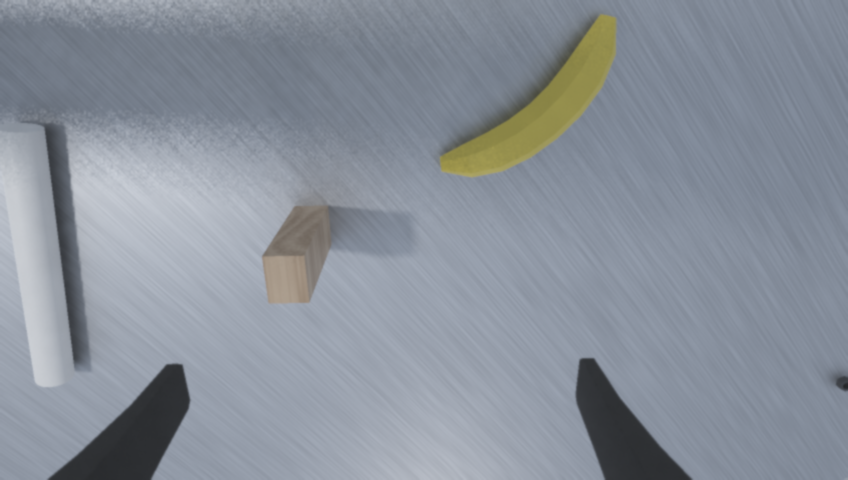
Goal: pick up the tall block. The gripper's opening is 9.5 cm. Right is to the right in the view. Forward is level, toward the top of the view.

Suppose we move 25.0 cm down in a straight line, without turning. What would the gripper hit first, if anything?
The banana
